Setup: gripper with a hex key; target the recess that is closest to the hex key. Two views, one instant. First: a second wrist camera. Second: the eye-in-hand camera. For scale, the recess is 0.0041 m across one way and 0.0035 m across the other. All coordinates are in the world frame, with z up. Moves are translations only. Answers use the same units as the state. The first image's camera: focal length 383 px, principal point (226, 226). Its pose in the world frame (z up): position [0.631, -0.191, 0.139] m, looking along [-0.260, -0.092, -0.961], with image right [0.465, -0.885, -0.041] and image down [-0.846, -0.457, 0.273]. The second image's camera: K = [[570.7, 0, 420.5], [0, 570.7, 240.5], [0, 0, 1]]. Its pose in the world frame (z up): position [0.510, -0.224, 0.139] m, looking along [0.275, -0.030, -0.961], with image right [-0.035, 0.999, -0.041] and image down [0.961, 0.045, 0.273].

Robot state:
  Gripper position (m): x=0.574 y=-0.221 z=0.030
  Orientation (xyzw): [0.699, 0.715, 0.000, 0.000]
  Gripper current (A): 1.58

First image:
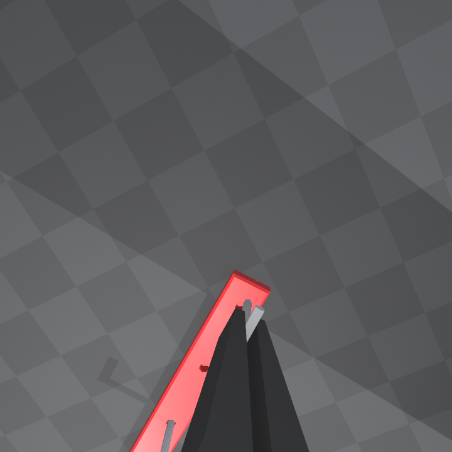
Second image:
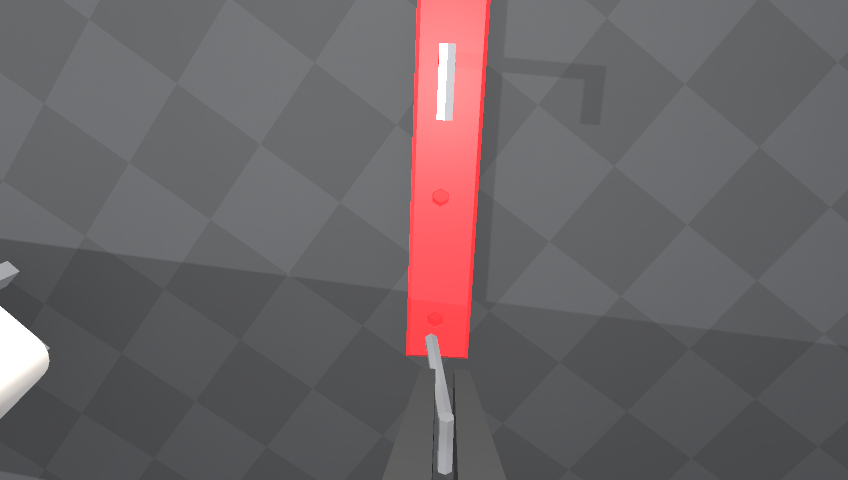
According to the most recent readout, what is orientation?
[0.699, 0.715, 0.000, 0.000]
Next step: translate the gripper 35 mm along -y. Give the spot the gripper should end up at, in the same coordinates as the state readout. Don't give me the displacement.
x=0.574 y=-0.256 z=0.030
